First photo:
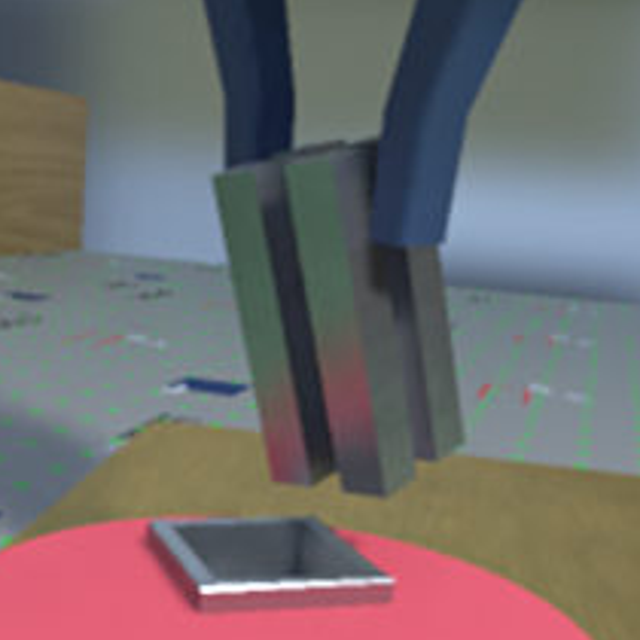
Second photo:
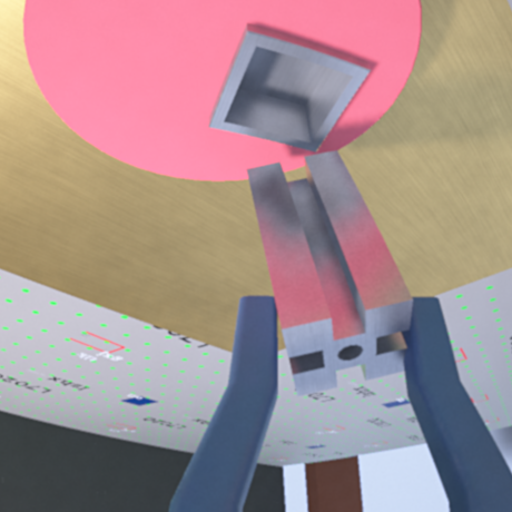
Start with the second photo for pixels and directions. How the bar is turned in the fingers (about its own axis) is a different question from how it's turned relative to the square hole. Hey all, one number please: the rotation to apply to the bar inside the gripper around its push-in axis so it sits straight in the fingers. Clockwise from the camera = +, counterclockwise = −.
9°
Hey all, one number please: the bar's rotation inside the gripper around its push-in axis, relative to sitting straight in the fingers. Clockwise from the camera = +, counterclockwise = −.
-9°
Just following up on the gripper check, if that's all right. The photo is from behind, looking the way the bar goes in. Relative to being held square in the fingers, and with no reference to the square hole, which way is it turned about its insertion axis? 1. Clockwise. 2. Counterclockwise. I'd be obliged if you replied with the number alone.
2
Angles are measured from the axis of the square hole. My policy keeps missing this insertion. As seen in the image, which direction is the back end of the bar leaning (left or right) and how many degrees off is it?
Right, 8 degrees
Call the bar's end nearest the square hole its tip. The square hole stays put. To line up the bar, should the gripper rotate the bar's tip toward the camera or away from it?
Rotate the tip 15° toward the camera.
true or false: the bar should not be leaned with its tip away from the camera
true
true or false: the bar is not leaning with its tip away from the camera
false
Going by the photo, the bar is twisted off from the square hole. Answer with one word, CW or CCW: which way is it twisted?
CCW
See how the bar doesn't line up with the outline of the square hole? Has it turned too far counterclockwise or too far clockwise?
counterclockwise
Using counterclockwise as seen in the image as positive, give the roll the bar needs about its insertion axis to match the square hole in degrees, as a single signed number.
-29
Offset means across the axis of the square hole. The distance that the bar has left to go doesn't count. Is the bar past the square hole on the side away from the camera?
Yes
